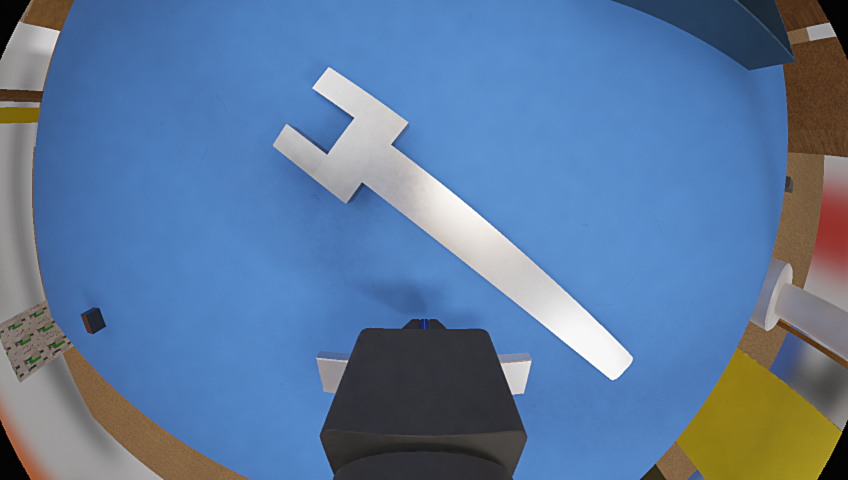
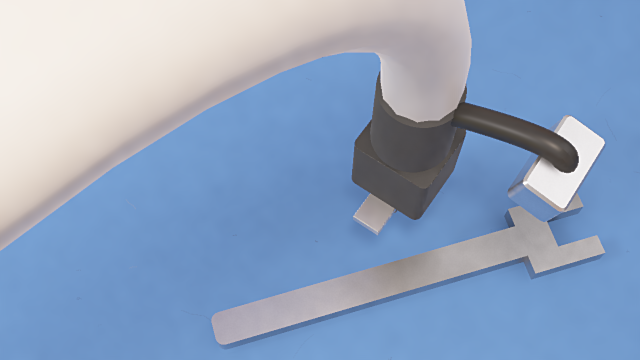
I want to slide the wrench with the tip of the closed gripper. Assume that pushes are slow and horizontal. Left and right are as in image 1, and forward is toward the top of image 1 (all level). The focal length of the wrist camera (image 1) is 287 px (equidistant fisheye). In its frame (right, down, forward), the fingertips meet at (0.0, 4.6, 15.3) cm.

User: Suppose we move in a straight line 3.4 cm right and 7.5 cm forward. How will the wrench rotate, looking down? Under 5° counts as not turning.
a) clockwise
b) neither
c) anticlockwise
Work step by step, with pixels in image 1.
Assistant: The push goes from (424, 324) to (493, 185).
In image 1, it goes mostly up.
The center of mass is at (486, 249).
The push's line passes left of the center of mass.
Pushing up, left of the center of mass, turns it clockwise.
Answer: a

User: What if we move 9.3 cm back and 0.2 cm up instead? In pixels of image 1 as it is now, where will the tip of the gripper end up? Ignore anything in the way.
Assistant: (424, 434)

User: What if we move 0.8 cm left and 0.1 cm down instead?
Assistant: (409, 322)
